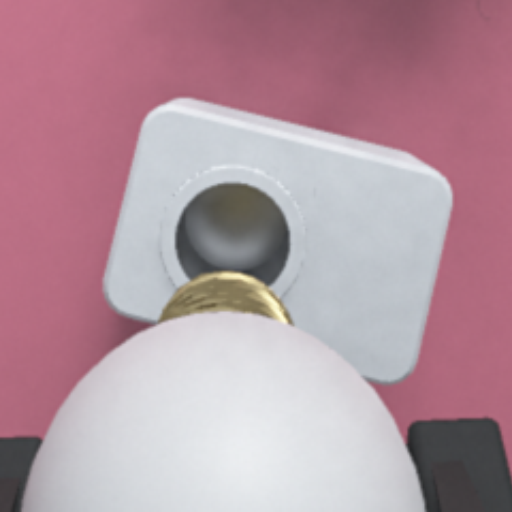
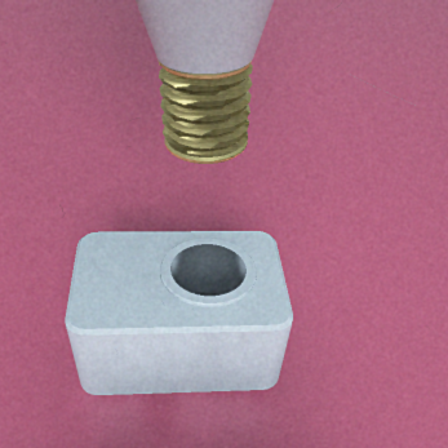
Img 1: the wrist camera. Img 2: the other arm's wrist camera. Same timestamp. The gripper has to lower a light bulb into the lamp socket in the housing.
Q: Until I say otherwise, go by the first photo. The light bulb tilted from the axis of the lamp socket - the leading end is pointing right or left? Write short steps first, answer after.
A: Leading end at (225, 341)
50 mm back along its center line: (223, 503)
If it were straight, that would be at (206, 491)
The difference has a component of 16.7 px right
At about 8.58 px/mm, that's 16.7 / 8.58 = 1.9 mm
Its rear end leans asin(1.9 / 50) = 2° that way, so its leading end points left
=> left
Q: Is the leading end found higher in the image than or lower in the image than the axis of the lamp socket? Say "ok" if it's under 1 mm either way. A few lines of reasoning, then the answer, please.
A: Leading end at (225, 341), lamp socket at (232, 240)
Gap along the axis ≈ 45.2 mm
Pushed straight in, it lands at (233, 274)
Its miss has a component of 33.4 px down in the image
Scale that way ≈ 4.34 px/mm
Offset = 33.4 / 4.34 = 7.7 mm
=> lower
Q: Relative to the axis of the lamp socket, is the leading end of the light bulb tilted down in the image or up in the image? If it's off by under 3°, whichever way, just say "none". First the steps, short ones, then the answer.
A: Leading end at (225, 341)
50 mm back along its center line: (223, 503)
If it were straight, that would be at (206, 491)
The difference has a component of 12.2 px down in the image
At about 8.93 px/mm, that's 12.2 / 8.93 = 1.4 mm
Its rear end leans asin(1.4 / 50) = 2° that way, so its leading end points up in the image
=> none
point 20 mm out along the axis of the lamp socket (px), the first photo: (229, 262)
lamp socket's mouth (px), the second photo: (208, 268)
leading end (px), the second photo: (206, 143)
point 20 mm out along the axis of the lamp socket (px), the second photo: (211, 224)
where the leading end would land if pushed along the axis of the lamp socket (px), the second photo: (201, 255)
